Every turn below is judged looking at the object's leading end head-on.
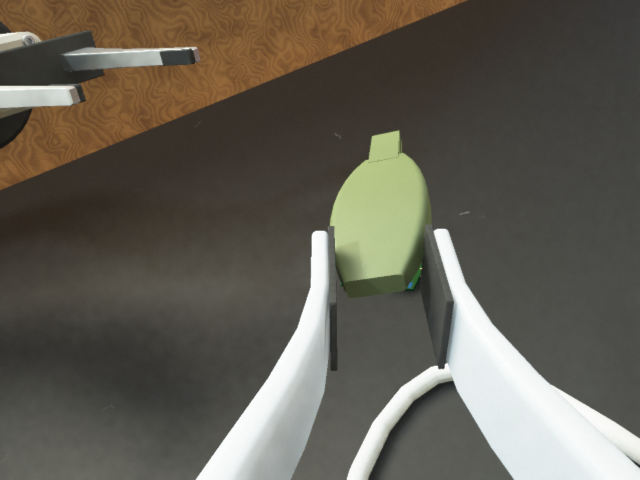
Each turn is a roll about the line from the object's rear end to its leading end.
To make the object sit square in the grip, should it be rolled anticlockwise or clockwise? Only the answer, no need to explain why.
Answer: Anticlockwise
